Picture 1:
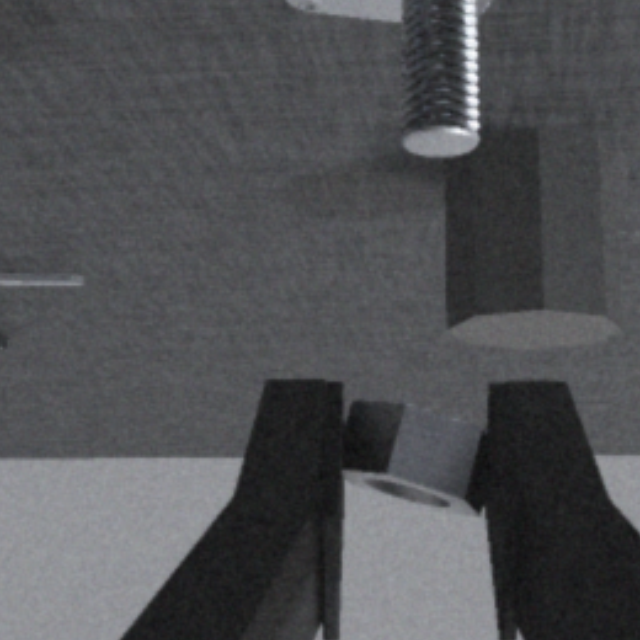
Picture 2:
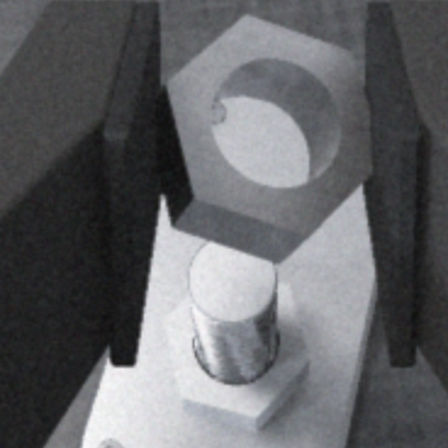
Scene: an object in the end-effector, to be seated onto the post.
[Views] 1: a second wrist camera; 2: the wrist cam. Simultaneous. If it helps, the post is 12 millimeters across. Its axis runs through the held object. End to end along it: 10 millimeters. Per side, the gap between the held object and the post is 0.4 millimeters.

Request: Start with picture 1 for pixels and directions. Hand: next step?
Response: Swing the object's rear end 15° to the right and 3° further from the camera, pivoting on its leading end. Shift the object 2 mm to the right and 1 mm further from the camera. Then slide it straight on.

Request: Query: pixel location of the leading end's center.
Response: (425, 423)

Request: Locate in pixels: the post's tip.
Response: (440, 144)

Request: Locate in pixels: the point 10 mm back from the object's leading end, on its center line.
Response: (407, 491)

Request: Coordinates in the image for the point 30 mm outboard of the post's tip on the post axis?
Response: (442, 338)

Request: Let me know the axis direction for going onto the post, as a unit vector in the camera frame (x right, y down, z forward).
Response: [0.01, -0.96, 0.29]

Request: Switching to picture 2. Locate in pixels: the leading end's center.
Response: (249, 156)

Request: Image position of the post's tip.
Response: (232, 277)

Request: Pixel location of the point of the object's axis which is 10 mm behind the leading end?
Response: (276, 122)

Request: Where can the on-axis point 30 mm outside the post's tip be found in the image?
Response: (226, 194)

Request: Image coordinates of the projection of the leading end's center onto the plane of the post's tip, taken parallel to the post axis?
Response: (251, 282)

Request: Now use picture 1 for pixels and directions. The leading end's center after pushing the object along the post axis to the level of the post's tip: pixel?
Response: (423, 142)

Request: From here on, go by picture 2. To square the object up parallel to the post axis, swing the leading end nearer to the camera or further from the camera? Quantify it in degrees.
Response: 3° nearer
